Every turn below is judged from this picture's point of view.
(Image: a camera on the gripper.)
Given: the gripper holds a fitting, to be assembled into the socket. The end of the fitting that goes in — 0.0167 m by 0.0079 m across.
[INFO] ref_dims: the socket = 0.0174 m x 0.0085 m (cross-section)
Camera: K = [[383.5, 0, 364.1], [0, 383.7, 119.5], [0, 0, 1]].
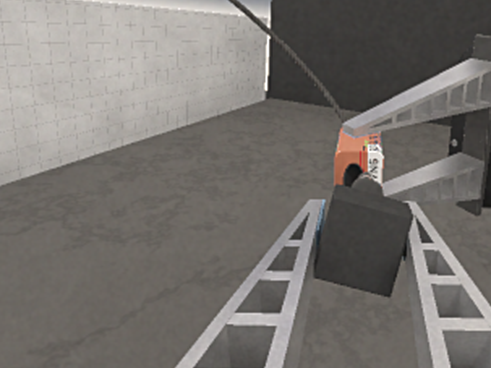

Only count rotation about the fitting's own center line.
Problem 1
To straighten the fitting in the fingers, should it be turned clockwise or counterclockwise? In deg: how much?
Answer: 14° counterclockwise
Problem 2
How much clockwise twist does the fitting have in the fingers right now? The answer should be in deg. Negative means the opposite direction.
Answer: +14
